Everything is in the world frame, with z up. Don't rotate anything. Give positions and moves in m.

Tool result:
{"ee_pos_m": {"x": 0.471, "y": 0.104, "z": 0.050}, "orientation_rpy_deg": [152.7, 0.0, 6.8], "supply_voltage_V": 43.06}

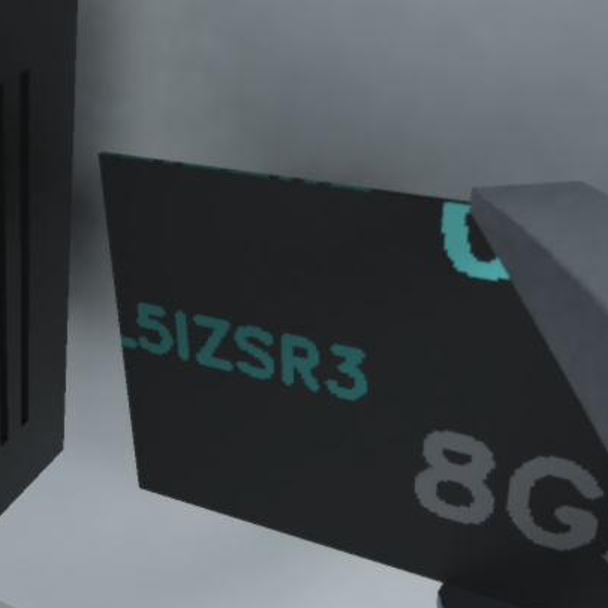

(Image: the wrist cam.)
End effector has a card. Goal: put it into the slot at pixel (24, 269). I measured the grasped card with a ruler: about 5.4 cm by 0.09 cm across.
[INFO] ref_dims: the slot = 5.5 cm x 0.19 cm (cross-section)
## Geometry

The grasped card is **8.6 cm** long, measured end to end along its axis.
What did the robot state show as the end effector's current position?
{"x": 0.471, "y": 0.104, "z": 0.050}
